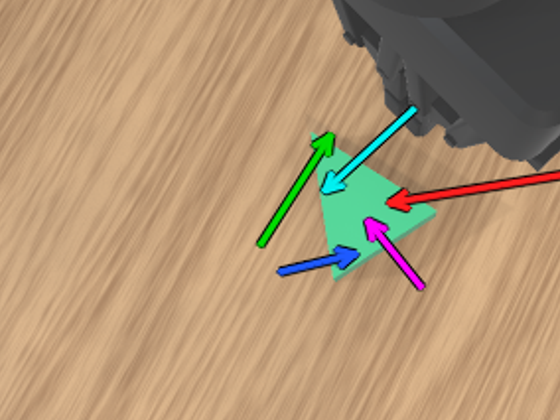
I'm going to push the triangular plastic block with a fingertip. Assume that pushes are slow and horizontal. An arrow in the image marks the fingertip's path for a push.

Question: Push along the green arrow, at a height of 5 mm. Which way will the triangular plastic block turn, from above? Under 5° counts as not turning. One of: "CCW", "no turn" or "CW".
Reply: CW
